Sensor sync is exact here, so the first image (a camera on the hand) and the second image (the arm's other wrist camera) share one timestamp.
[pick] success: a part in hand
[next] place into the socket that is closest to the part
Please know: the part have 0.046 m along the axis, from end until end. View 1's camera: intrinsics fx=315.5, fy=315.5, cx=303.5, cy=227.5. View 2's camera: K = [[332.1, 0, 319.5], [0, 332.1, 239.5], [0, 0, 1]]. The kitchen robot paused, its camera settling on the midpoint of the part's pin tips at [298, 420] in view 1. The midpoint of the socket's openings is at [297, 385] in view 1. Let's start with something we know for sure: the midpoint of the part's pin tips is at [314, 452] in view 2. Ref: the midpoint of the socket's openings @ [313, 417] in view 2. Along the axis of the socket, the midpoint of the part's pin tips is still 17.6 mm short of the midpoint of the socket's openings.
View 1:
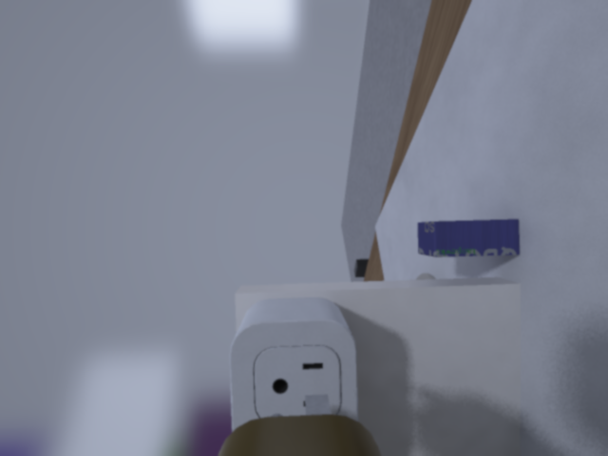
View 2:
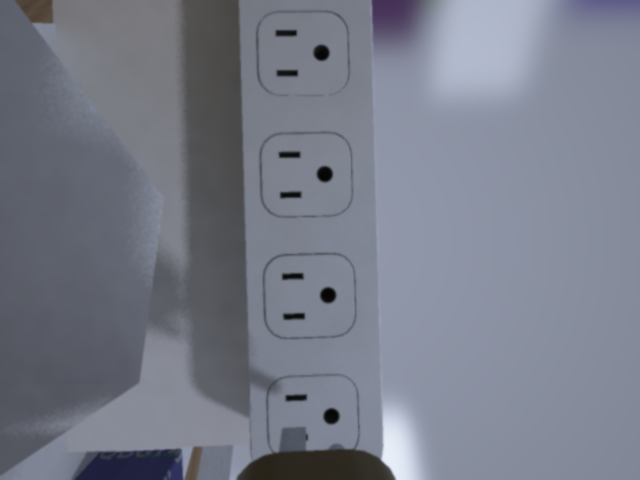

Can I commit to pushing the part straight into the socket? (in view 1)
Yes. It's lined up and straight, so push it straight in.
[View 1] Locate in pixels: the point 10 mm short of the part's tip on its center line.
[298, 445]
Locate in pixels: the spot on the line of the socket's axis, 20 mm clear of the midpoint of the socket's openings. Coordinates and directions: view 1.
[299, 425]
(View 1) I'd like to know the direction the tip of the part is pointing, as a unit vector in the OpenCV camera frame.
[-0.03, -0.02, 1.00]
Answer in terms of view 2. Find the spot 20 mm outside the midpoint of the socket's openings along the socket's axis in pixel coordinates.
[313, 458]
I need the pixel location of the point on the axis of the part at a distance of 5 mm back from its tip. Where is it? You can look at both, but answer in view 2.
[314, 465]
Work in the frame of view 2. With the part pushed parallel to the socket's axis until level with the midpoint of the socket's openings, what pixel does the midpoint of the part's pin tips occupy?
[313, 416]
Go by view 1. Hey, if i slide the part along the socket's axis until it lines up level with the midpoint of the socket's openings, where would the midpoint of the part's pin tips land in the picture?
[297, 385]
